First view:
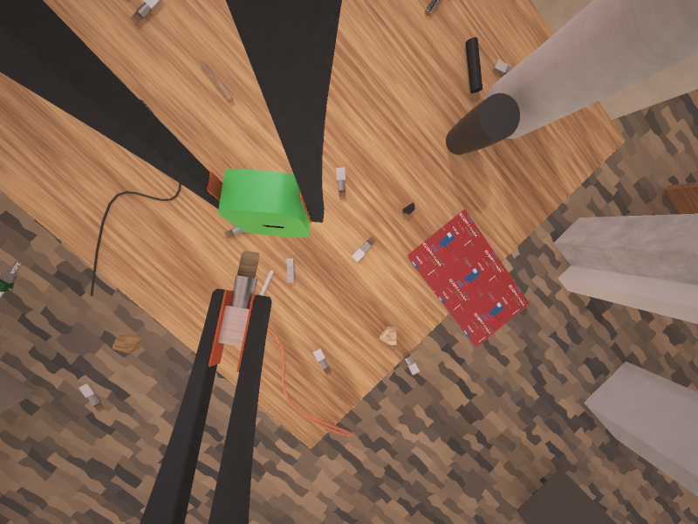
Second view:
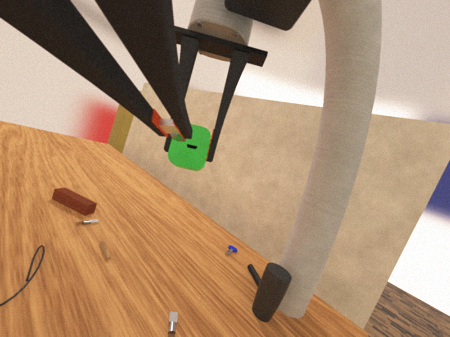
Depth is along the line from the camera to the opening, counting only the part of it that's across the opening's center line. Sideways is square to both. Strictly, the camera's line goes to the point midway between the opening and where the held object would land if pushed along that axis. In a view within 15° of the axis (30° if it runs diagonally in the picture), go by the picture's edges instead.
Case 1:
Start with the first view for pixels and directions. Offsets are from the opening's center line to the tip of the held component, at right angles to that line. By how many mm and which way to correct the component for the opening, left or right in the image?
7.5 mm right
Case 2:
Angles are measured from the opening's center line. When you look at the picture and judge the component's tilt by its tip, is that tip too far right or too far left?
The tip is too far right.
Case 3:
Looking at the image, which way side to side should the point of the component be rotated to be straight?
Left
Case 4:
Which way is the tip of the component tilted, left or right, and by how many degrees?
Right, 4 degrees
